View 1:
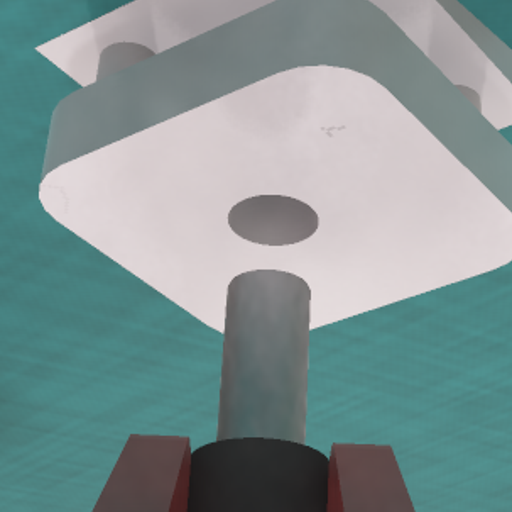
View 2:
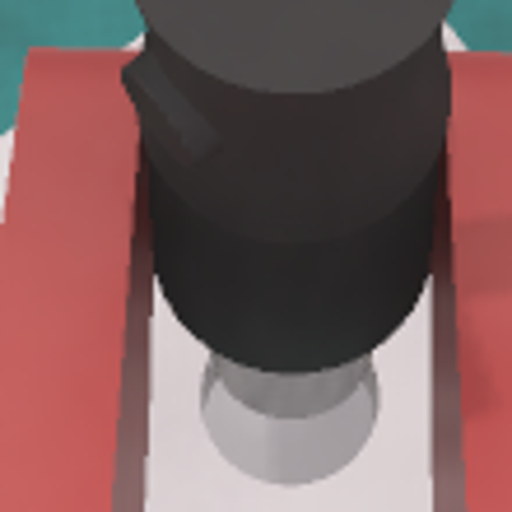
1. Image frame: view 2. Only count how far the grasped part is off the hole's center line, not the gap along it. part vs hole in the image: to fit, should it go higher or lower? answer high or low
low

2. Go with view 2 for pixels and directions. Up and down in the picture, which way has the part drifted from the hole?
Up

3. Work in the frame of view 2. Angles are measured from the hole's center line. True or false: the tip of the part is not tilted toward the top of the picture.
True

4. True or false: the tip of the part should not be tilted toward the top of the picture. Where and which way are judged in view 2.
False
